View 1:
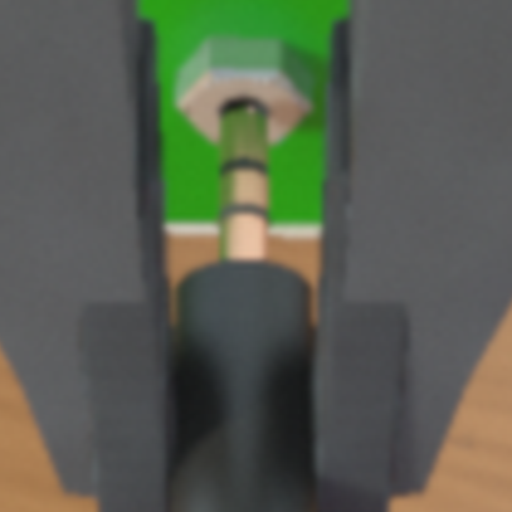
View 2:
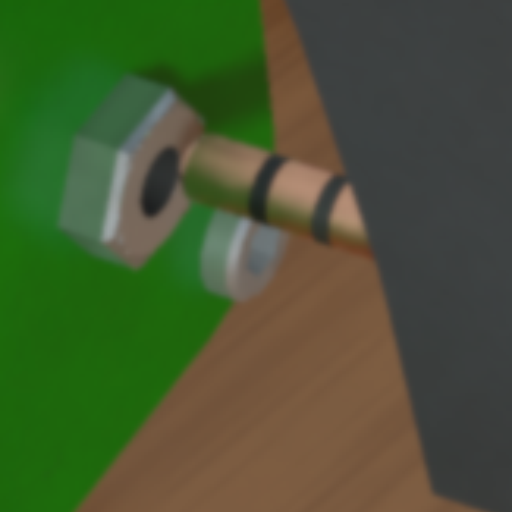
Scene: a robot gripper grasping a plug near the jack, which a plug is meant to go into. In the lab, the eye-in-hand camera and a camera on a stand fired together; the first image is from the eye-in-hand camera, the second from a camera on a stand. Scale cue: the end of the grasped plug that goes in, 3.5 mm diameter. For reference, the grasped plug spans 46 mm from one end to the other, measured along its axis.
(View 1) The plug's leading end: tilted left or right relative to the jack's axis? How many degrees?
left, 1°

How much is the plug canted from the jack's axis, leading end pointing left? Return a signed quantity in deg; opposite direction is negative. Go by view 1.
1

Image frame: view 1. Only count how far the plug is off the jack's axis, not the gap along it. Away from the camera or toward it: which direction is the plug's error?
Toward the camera.

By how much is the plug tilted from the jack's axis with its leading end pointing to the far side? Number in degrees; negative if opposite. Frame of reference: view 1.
0

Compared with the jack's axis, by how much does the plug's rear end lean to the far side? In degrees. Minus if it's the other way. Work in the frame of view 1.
0
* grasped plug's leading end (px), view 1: [243, 119]
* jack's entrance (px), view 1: [244, 111]
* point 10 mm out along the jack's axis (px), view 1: [240, 235]
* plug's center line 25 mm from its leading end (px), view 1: [243, 442]
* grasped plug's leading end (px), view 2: [192, 164]
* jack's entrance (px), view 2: [159, 181]
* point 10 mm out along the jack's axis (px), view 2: [332, 242]
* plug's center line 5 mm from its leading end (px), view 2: [280, 192]
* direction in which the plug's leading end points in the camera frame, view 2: [-0.91, -0.26, 0.33]
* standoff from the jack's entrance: 2.1 mm
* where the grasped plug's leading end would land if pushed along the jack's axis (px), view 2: [155, 151]
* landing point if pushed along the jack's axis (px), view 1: [244, 93]
